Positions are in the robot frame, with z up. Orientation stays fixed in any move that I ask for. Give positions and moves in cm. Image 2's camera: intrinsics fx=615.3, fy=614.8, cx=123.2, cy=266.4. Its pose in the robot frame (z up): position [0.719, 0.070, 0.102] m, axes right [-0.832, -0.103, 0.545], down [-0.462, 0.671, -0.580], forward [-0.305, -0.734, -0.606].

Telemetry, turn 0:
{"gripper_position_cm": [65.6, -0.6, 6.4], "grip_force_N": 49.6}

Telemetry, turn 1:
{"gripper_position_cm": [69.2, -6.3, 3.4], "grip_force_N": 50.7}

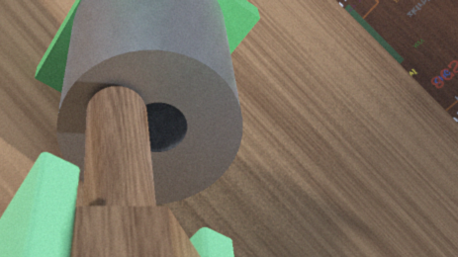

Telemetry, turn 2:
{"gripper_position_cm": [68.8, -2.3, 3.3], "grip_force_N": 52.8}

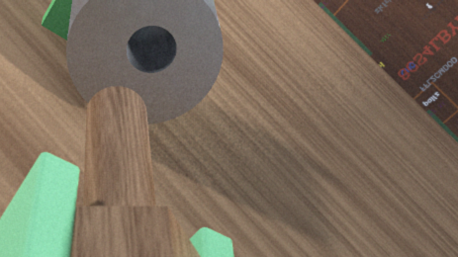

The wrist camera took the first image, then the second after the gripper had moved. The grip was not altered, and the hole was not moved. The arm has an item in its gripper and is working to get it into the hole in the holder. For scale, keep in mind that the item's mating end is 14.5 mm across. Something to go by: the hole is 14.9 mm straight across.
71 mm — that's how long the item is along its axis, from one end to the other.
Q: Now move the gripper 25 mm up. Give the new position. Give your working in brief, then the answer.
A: Now at [68.8, -2.3, 3.3]
Move by [0.0, 0.0, 2.5]
x: 68.8 + 0.0 = 68.8
y: -2.3 + 0.0 = -2.3
z: 3.3 + 2.5 = 5.8
Final answer: [68.8, -2.3, 5.8]
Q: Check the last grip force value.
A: 52.8 N
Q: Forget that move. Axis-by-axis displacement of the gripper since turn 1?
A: [-0.4, 4.0, -0.1]
